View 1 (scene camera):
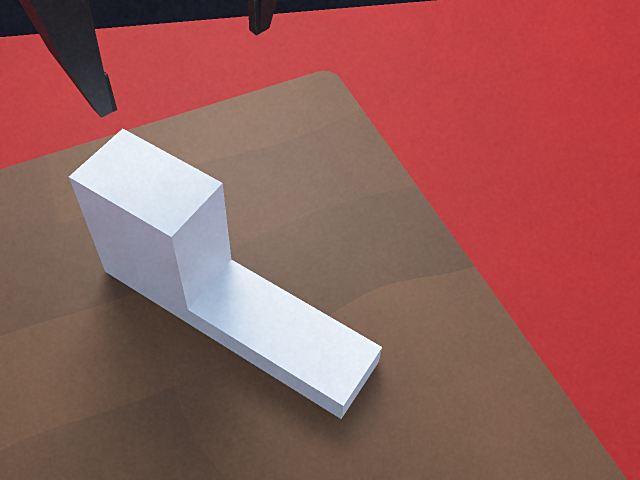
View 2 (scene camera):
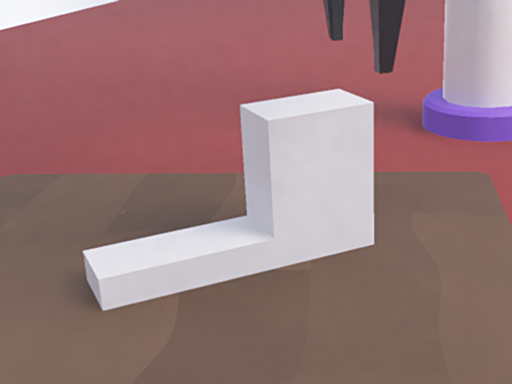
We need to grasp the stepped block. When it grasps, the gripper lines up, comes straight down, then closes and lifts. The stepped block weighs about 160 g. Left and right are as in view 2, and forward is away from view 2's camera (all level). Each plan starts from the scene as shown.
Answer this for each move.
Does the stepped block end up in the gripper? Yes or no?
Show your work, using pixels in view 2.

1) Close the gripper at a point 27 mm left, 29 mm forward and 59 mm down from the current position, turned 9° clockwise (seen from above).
Open fingertips: (297, 192) and (293, 145)
Their height above the table: 44 mm
Way in: clear.
The fingers overlap it by 30 mm from their tips.
Width at the pads: 38 mm
Once gripped, the pads press on it about 25° from head-on.
Weight: about 160 g
Center of mass: (277, 195), 10 mm horizontally from the middle of where it's gripped
The pads can hold that.
Answer: Yes

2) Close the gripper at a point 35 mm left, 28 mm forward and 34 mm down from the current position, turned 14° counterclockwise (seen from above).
Open fingertips: (249, 103) and (308, 137)
Their height above the table: 69 mm
Way in: clear.
The fingers overlap it by 5 mm from their tips.
Width at the pads: 33 mm
Once gripped, the pads press on it head-on.
Weight: about 160 g
Center of mass: (277, 195), 1 mm horizontally from the middle of where it's gripped
The pads can hold that.
Answer: Yes

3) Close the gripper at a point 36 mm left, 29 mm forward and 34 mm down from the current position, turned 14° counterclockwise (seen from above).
Open fingertips: (248, 103) and (306, 136)
Their height above the table: 69 mm
Way in: clear.
The fingers overlap it by 5 mm from their tips.
Width at the pads: 32 mm
Once gripped, the pads press on it head-on.
Weight: about 160 g
Center of mass: (277, 195), 1 mm horizontally from the middle of where it's gripped
The pads can hold that.
Answer: Yes

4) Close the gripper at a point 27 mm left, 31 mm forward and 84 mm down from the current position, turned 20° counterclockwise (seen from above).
Open fingertips: (264, 191) and (335, 235)
Their height above the table: 19 mm
Way in: clear.
The fingers overlap it by 55 mm from their tips.
Width at the pads: 33 mm
Once gripped, the pads press on it about 5° from head-on.
Weight: about 160 g
Center of mass: (277, 195), 10 mm horizontally from the middle of where it's gripped
The pads can hold that.
Answer: Yes

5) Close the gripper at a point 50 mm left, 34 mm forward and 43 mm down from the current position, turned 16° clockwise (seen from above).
Open fingertips: (234, 157) and (257, 115)
Their height above the table: 60 mm
Way in: clear.
The fingers overlap it by 14 mm from their tips.
They only catch its edge, so the first finger pushes it aside.
Answer: No

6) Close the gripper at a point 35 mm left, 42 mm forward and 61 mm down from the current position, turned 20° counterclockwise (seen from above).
Open fingertips: (246, 144) and (314, 180)
Their height above the table: 43 mm
Way in: clear.
The fingers overlap it by 31 mm from their tips.
Width at the pads: 33 mm
Once gripped, the pads press on it head-on.
Weight: about 160 g
Center of mass: (277, 195), 8 mm horizontally from the middle of where it's gripped
The pads can hold that.
Answer: Yes

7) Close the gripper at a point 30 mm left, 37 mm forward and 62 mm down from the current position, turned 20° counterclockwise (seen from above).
Open fingertips: (257, 150) and (327, 187)
Their height above the table: 41 mm
Way in: clear.
The fingers overlap it by 33 mm from their tips.
Width at the pads: 33 mm
Once gripped, the pads press on it head-on.
Weight: about 160 g
Center of mass: (277, 195), 11 mm horizontally from the middle of where it's gripped
The pads can hold that.
Answer: Yes
